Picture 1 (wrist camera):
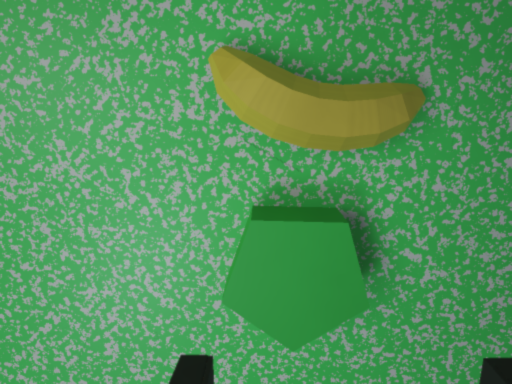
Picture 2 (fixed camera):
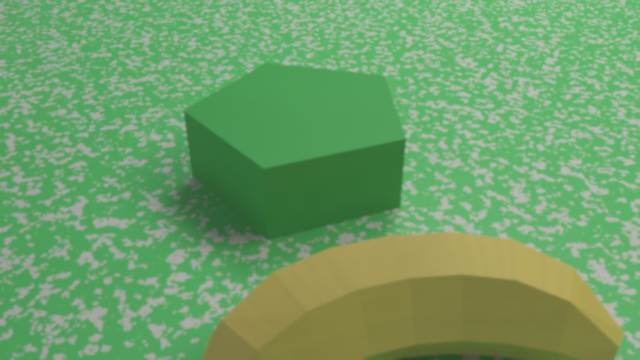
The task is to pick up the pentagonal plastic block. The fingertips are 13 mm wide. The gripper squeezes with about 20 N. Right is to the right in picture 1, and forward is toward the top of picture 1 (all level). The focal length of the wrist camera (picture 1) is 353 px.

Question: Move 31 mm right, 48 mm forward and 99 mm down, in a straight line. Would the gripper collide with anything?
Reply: Yes

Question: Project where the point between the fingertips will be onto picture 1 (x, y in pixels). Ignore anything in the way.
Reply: (369, 142)

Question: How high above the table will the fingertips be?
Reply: 10 mm
